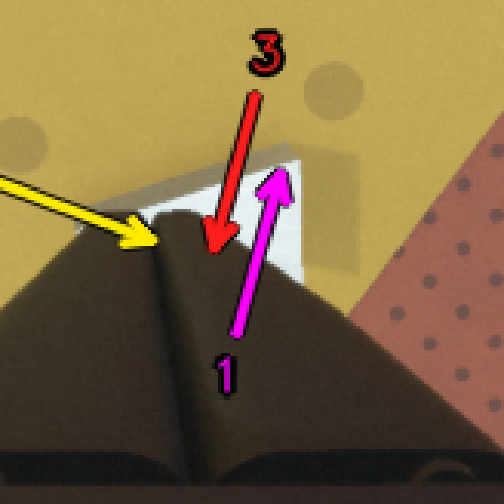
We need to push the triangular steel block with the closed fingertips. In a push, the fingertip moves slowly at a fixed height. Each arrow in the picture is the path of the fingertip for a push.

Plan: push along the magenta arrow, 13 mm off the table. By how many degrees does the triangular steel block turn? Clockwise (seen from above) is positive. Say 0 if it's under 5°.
-58
